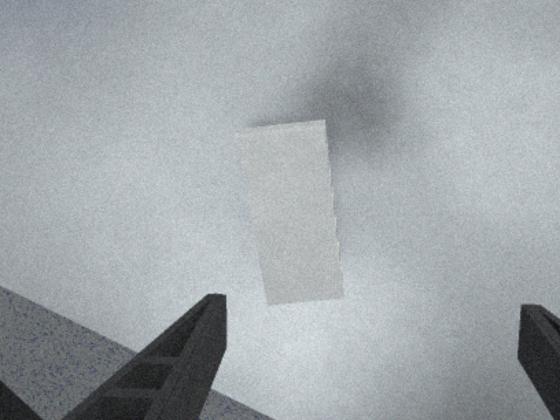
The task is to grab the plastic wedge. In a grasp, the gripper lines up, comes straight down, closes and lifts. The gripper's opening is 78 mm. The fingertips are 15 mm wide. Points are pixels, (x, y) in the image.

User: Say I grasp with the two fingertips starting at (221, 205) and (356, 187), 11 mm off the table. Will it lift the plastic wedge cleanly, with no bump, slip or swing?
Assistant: Yes
